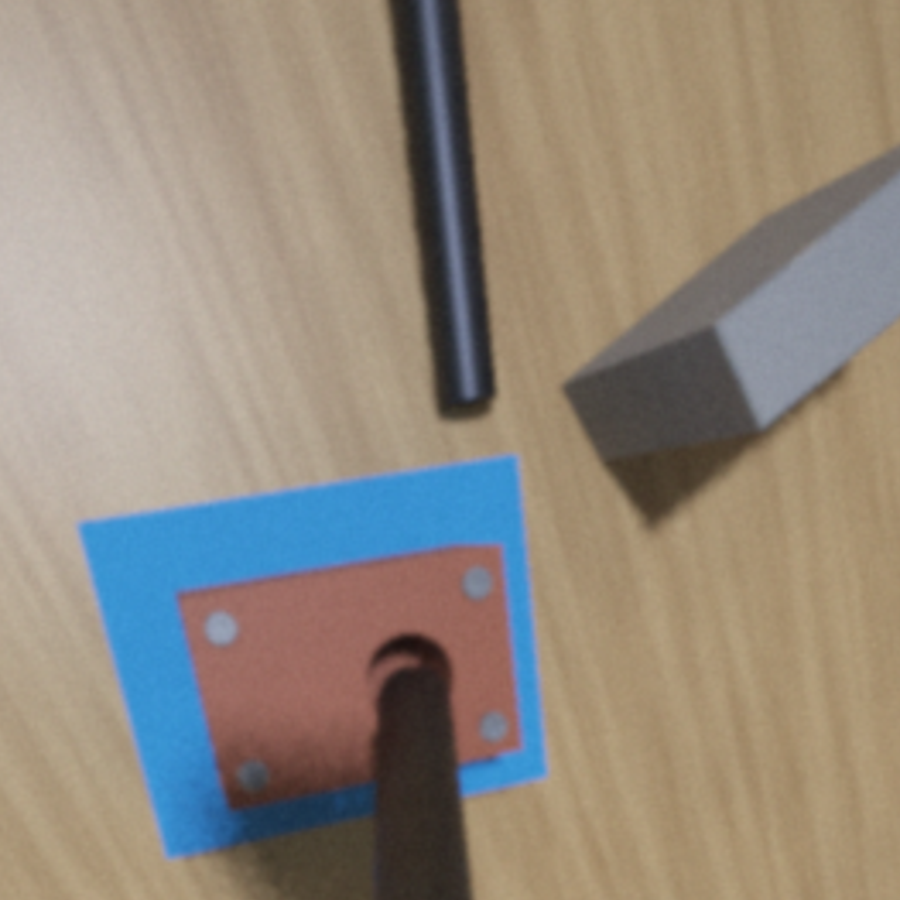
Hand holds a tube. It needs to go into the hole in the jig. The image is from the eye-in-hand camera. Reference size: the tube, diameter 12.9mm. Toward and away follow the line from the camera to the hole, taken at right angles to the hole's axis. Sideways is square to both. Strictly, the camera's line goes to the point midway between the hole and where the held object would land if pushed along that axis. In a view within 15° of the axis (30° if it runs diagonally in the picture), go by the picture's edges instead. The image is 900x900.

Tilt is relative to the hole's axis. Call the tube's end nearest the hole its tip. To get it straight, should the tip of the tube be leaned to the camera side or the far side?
Lean it 3.1° to the camera side.
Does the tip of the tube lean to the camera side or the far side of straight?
It leans to the far side, by 3.1°.
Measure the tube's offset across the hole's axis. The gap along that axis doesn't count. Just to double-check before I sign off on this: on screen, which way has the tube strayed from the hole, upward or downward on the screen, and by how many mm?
Downward, 3 mm
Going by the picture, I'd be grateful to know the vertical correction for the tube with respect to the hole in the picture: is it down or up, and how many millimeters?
Up, 3 mm
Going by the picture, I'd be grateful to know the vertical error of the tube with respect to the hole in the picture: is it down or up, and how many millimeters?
Down, 3 mm
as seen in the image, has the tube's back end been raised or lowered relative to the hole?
it's been lowered.
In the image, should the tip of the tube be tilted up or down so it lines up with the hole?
down
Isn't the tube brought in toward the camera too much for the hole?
No
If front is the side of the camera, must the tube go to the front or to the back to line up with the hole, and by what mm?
To the front, 2 mm.
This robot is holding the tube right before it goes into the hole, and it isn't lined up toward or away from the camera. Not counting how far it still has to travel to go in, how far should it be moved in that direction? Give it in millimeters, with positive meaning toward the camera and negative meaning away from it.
+2 mm
